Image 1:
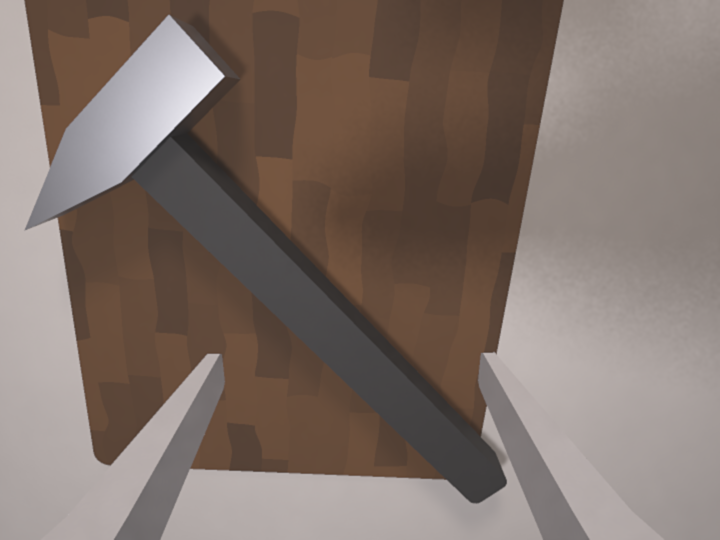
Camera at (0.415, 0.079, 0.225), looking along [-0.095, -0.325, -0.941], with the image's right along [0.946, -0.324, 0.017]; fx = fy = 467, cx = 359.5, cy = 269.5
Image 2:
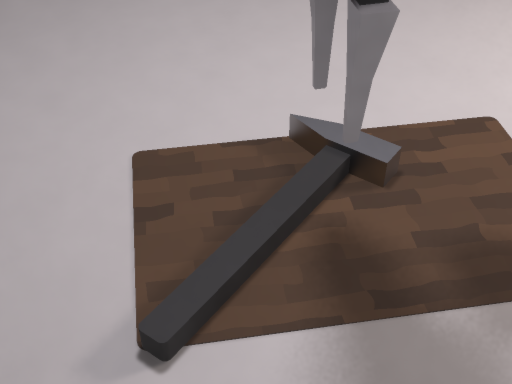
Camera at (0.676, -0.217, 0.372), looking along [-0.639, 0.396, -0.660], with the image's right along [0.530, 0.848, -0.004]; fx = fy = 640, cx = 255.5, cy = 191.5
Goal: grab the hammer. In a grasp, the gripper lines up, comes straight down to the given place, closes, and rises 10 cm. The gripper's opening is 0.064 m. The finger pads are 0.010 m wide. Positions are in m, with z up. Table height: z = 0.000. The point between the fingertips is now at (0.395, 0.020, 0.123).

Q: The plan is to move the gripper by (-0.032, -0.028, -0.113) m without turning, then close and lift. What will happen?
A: It swings in the fingers, since they grip too far from its center of mass.

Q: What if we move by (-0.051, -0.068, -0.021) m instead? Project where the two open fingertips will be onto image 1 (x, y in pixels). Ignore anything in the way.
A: (186, 537) and (369, 535)

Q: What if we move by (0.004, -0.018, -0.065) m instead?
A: (296, 313) and (458, 312)

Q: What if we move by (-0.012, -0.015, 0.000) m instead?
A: (206, 429) and (450, 427)
